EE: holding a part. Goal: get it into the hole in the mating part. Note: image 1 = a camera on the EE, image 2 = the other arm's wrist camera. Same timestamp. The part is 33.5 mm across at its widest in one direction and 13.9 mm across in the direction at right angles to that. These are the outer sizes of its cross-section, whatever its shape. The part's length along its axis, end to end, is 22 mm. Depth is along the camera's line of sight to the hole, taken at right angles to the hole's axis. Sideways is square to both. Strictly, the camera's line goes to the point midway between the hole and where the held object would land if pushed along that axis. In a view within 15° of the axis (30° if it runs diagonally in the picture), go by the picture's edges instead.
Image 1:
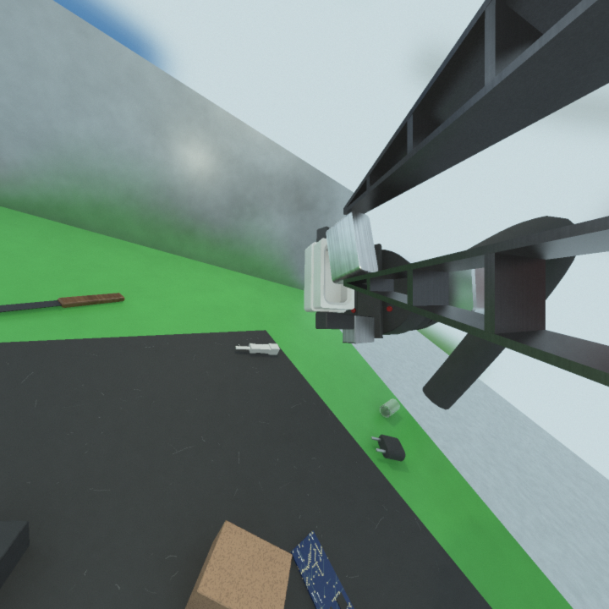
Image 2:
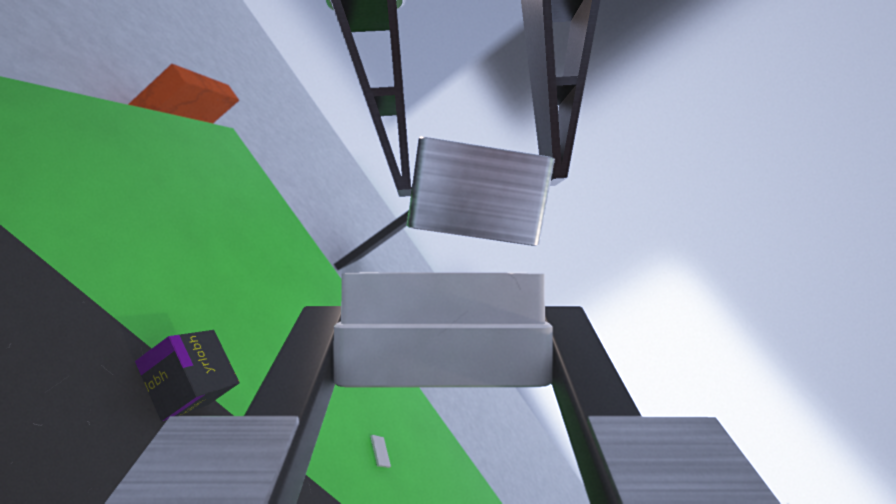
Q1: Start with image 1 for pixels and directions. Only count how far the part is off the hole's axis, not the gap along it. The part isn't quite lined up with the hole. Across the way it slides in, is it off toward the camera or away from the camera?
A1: toward
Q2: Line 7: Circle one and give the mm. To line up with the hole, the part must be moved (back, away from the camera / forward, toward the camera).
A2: Back, away from the camera, 2.0 mm
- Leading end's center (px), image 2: (471, 234)
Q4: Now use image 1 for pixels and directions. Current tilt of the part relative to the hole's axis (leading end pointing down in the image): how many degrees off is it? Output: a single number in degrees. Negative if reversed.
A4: 2
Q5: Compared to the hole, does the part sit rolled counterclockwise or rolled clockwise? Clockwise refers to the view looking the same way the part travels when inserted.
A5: Counterclockwise
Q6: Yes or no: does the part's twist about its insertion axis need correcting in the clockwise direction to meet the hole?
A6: Yes
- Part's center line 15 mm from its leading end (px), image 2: (480, 176)
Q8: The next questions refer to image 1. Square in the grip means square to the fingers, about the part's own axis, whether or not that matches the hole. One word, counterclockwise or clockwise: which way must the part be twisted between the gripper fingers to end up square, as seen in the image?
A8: counterclockwise
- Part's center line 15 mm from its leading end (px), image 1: (355, 246)
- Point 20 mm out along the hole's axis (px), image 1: (356, 266)
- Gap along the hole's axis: 9.9 mm
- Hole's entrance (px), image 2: (443, 273)
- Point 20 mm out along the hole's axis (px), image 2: (443, 191)
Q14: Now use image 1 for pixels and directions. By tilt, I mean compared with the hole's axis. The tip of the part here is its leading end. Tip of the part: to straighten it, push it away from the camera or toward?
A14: Away
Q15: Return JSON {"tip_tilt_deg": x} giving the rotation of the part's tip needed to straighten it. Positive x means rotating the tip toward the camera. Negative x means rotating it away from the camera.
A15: {"tip_tilt_deg": -13}
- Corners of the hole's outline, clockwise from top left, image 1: (326, 245), (349, 248), (349, 302), (326, 301)
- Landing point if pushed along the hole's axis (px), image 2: (471, 272)
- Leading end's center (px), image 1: (337, 257)
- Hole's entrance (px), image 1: (338, 274)
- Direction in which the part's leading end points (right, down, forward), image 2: [-0.15, 0.98, 0.15]
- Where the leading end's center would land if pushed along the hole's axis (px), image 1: (329, 261)
